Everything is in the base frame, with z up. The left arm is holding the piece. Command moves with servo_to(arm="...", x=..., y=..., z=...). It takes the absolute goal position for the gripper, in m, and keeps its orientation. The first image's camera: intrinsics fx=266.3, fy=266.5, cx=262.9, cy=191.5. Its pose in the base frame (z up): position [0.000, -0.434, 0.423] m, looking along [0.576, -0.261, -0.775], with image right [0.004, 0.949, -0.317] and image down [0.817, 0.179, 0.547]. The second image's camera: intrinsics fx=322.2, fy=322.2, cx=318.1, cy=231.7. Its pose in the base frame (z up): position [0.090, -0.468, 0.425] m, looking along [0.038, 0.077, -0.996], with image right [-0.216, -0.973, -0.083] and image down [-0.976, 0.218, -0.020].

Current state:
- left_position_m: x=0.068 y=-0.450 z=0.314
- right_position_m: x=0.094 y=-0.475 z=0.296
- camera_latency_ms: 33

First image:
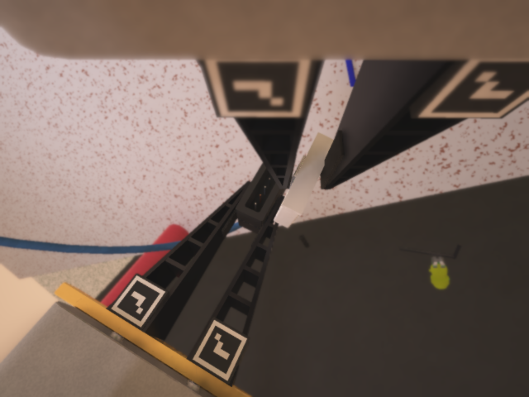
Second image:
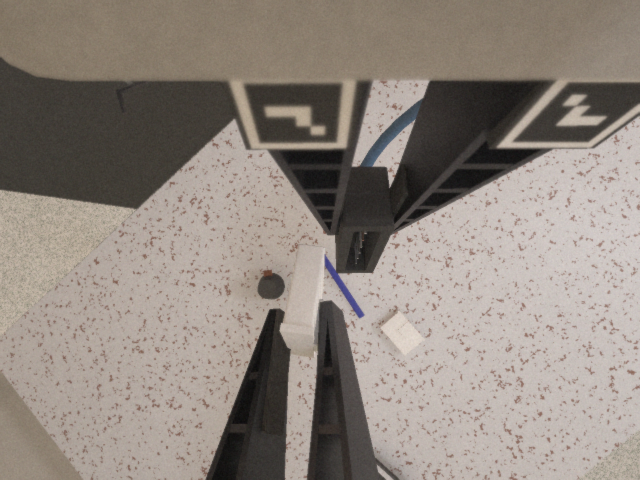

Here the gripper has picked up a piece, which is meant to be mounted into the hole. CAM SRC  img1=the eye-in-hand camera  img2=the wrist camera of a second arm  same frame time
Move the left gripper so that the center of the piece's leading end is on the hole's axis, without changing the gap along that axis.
servo_to(arm="left", x=0.063, y=-0.467, z=0.309)
